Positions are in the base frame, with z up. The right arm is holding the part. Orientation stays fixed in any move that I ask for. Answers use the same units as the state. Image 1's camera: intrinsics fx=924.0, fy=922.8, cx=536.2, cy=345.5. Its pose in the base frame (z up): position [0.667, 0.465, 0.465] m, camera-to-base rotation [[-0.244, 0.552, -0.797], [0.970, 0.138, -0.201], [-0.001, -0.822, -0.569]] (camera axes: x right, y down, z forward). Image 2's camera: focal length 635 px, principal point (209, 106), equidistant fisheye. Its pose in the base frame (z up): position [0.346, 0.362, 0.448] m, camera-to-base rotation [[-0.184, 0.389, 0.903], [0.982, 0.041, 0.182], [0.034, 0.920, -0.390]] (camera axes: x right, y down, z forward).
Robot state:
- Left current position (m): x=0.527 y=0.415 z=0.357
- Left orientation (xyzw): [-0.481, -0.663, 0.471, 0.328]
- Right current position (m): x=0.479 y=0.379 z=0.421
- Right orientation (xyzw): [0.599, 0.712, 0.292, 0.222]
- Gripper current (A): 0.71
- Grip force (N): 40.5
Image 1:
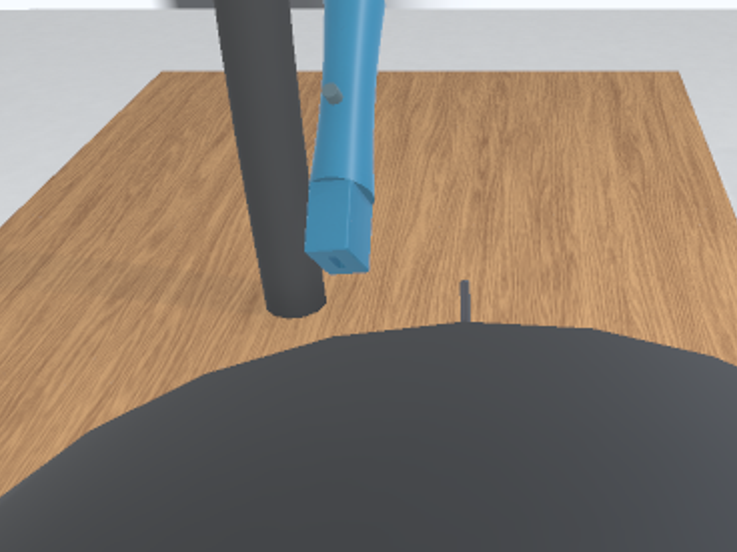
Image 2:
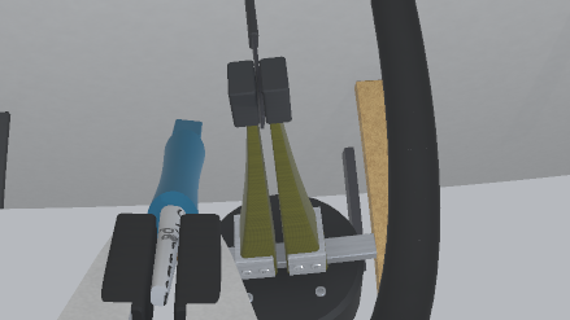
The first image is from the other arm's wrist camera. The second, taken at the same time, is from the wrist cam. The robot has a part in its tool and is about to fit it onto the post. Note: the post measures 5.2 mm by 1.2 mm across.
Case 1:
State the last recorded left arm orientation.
[-0.481, -0.663, 0.471, 0.328]

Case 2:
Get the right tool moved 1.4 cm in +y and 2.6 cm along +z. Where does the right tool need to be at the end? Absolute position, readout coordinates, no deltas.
x=0.479 y=0.393 z=0.447
